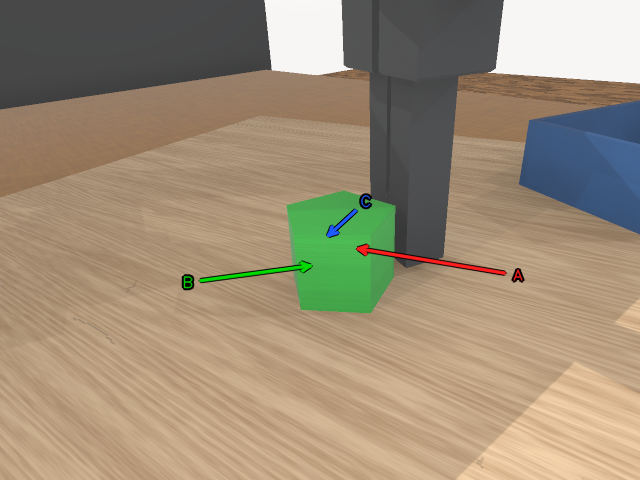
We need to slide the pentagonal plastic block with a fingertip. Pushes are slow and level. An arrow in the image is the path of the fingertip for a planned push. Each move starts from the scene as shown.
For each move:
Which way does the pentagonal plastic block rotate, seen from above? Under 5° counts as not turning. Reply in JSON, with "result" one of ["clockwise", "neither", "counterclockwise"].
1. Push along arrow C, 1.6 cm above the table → {"result": "counterclockwise"}
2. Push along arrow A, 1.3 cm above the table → {"result": "counterclockwise"}
